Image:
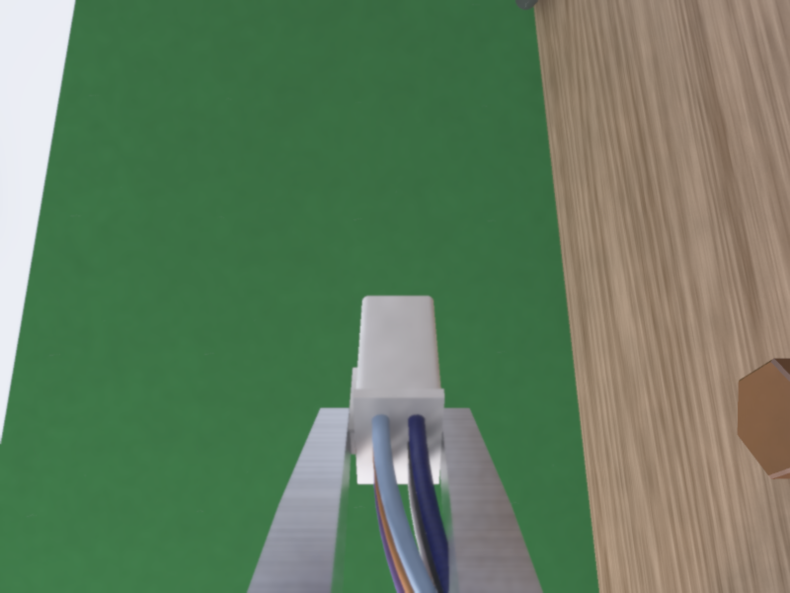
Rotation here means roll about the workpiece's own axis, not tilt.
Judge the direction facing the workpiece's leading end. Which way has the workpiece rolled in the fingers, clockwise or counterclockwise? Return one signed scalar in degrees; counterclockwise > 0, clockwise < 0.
0
